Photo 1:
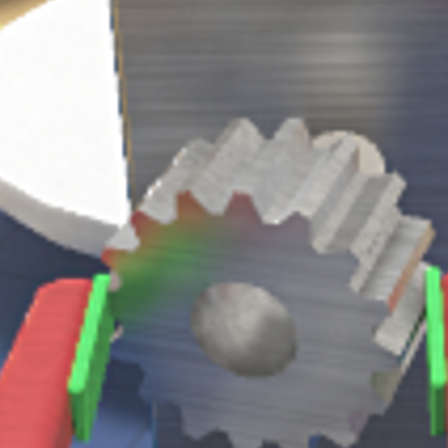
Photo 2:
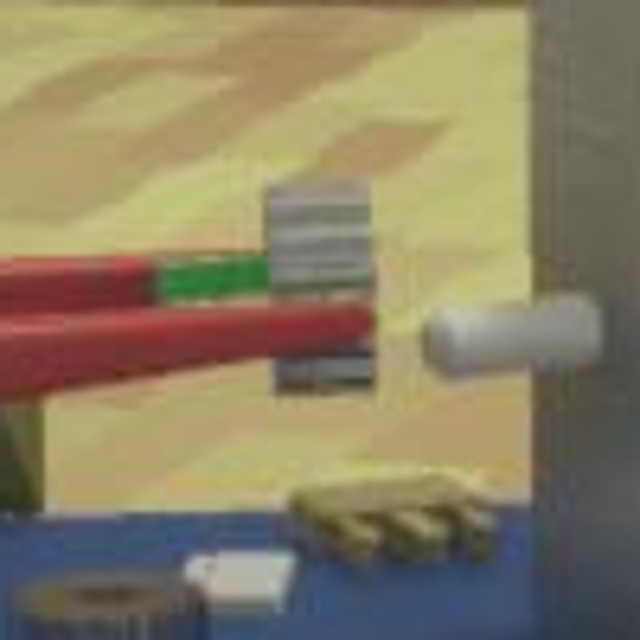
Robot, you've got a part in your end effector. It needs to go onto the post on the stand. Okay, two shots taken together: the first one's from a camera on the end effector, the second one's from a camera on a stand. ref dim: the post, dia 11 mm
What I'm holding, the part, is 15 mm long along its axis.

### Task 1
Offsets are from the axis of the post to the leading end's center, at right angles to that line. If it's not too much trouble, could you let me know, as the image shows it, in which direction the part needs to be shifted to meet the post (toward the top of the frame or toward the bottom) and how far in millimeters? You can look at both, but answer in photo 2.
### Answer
Toward the bottom of the frame, 9.8 mm
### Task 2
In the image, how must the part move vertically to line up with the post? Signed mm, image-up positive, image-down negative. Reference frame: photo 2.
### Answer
-9.8 mm
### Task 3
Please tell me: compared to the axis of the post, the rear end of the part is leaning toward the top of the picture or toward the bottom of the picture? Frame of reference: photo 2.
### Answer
Up
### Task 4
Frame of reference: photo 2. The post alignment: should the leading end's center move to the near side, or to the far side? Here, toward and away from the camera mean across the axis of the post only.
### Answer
Near side
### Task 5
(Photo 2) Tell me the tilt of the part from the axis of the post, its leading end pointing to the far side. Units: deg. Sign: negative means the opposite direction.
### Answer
-17
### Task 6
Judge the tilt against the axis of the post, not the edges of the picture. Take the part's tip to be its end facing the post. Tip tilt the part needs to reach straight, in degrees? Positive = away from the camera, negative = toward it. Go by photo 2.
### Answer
+17°
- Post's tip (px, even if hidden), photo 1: [336, 284]
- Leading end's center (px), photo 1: [294, 251]
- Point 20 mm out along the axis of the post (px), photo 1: [333, 390]
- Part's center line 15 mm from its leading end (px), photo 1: [244, 329]
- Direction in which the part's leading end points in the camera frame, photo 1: [0.29, -0.48, 0.83]
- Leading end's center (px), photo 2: [370, 286]
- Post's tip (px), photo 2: [427, 346]
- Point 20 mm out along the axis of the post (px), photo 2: [303, 359]
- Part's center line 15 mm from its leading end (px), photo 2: [270, 291]
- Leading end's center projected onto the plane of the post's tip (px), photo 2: [416, 281]
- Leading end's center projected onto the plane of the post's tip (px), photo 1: [297, 214]
